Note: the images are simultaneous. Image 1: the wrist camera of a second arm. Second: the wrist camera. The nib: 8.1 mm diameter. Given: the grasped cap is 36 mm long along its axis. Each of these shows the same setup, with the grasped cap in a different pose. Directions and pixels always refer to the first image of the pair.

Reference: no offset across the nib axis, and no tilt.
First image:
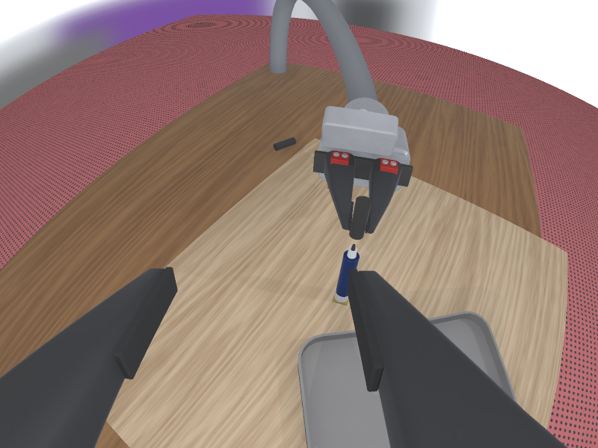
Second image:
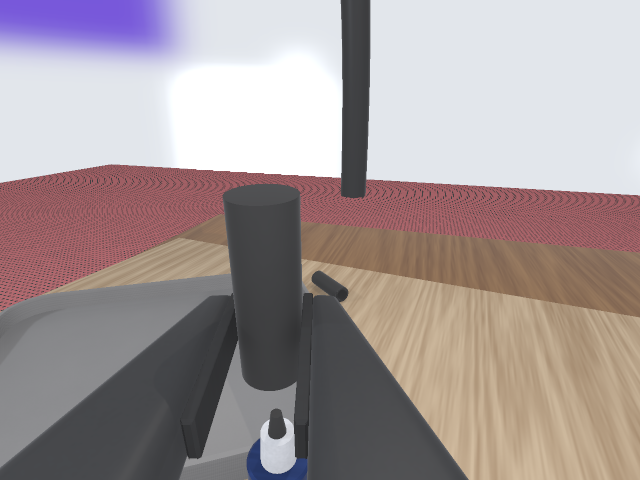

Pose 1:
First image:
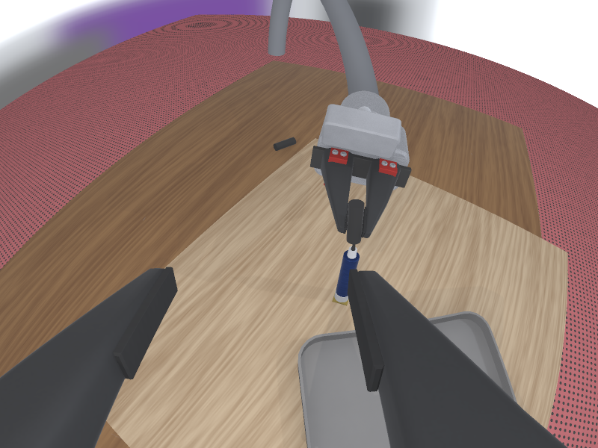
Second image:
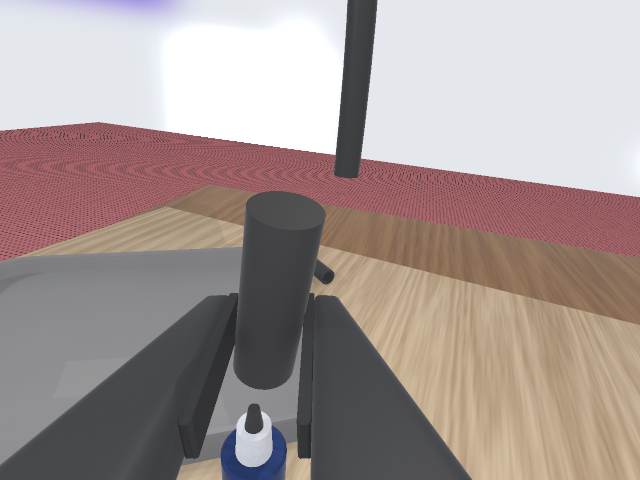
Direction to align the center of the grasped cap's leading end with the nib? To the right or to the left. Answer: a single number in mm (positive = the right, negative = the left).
1.2
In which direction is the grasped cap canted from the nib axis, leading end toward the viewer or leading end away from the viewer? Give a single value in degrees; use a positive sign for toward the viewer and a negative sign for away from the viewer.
4
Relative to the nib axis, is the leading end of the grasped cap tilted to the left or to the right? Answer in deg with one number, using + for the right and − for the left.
6

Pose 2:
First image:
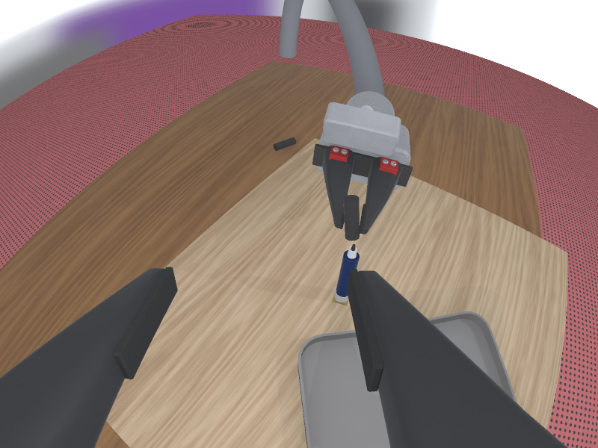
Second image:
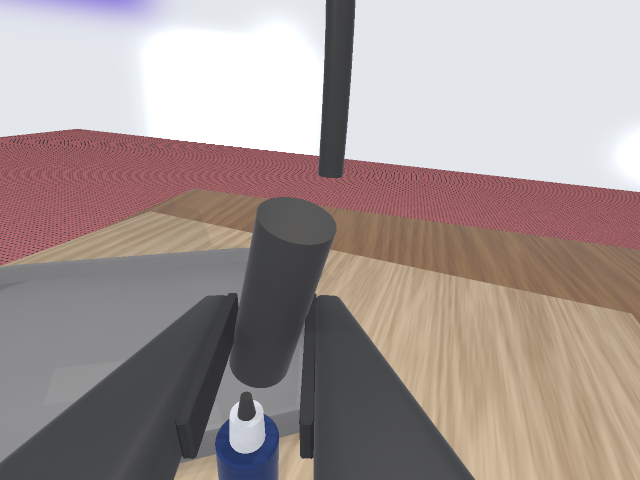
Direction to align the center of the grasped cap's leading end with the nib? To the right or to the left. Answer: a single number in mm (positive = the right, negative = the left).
2.9
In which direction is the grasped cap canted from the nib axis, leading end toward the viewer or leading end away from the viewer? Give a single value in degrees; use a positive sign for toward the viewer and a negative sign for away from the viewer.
9
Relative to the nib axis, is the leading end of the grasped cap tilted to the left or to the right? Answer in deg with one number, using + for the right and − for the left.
11

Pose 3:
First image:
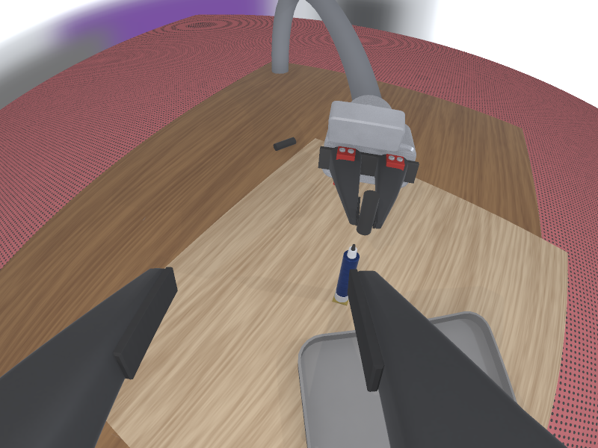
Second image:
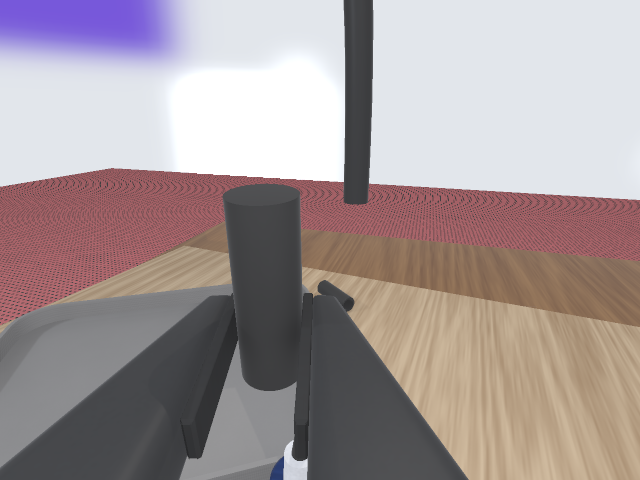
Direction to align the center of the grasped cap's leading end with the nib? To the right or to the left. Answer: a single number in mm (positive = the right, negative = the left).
-5.0
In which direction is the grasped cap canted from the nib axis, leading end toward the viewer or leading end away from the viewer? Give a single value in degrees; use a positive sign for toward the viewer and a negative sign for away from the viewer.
1
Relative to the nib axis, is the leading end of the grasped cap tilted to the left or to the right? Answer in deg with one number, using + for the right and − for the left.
0

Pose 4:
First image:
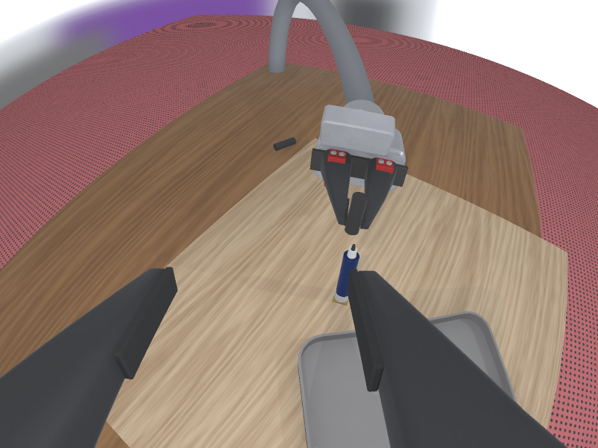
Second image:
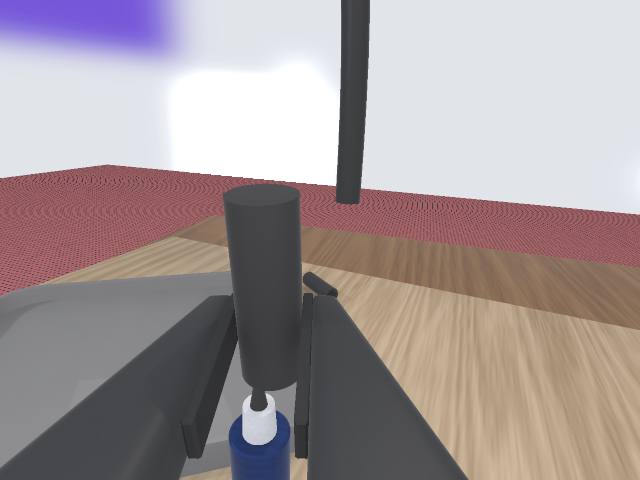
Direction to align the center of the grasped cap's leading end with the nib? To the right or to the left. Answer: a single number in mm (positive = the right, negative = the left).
4.6
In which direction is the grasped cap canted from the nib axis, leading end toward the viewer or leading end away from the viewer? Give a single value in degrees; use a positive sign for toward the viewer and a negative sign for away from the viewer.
1
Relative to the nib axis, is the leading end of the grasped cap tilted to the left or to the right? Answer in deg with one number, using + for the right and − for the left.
-2
